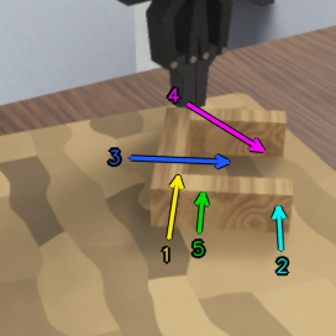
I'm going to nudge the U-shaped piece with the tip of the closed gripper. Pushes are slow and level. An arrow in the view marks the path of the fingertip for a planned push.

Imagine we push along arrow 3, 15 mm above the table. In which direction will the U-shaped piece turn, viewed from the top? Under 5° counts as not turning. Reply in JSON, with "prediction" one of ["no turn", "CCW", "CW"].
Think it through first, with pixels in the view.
The push goes from (131, 158) to (227, 161).
In the view, it goes mostly right.
The center of mass is at (207, 164).
The push's line passes through the center of mass.
Pushing right, through the center of mass, slides it with almost no turn.
Answer: {"prediction": "no turn"}
